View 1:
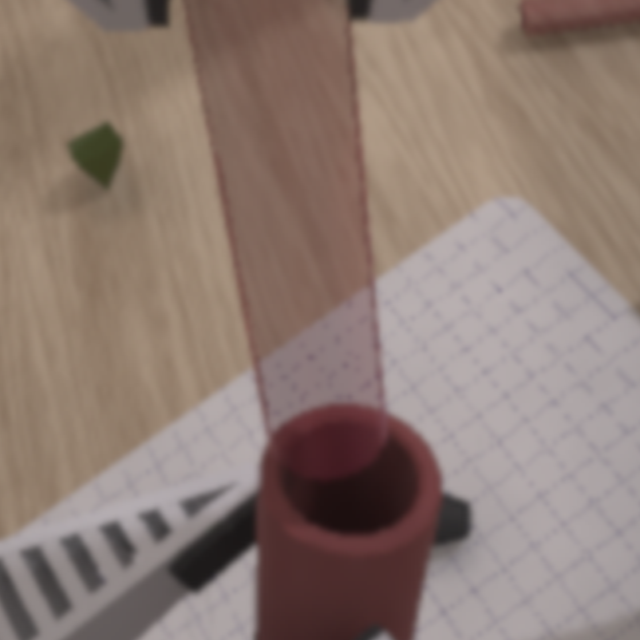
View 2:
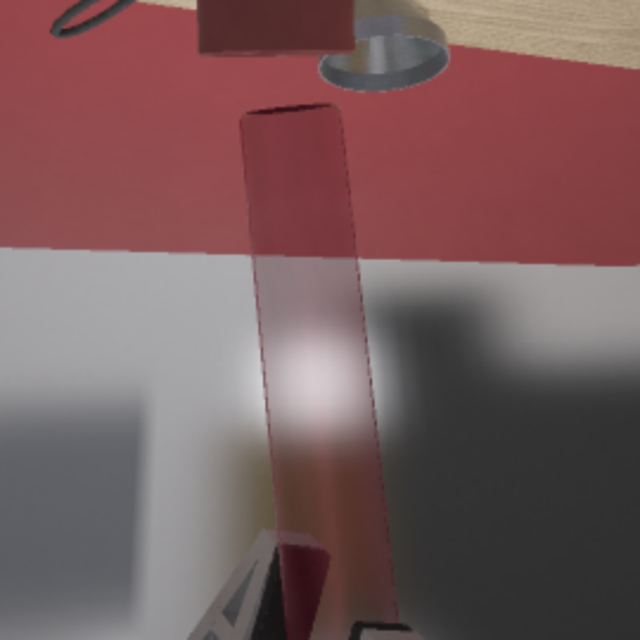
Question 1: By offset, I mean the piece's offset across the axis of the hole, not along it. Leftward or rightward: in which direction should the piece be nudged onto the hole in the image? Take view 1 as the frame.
Rightward
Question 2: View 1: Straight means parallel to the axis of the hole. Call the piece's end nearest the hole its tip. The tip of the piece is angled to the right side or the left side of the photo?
It is angled to the right side.
